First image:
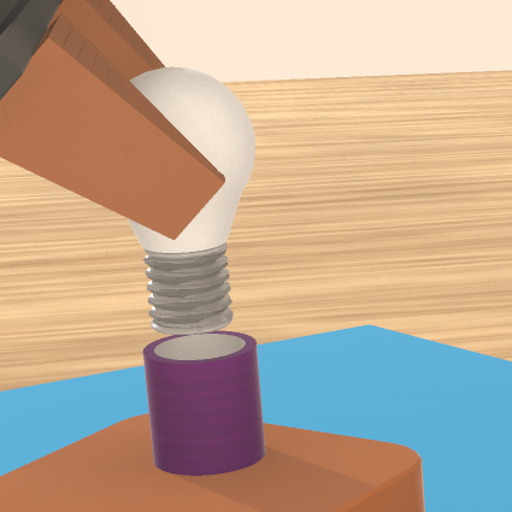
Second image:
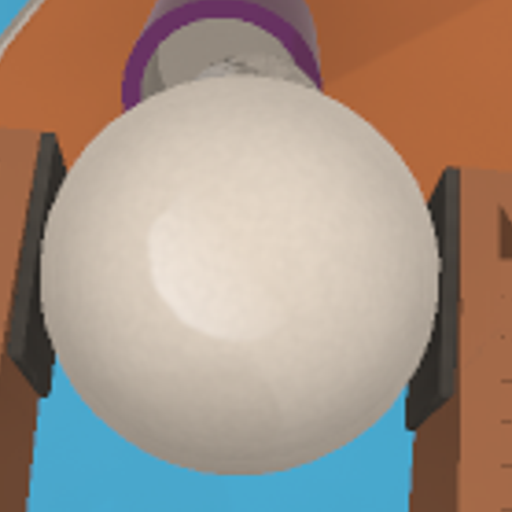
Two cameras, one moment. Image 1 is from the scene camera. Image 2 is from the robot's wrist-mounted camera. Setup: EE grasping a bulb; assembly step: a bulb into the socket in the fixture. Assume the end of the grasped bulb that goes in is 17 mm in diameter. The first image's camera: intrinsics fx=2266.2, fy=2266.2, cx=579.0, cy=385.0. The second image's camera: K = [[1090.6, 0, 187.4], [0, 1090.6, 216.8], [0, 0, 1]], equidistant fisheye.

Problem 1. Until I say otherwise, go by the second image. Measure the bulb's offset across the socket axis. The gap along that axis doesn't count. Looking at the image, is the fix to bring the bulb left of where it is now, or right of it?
The fix is to bring it left.
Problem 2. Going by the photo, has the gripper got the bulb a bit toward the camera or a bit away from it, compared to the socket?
A bit away from the camera, 0.8 mm.
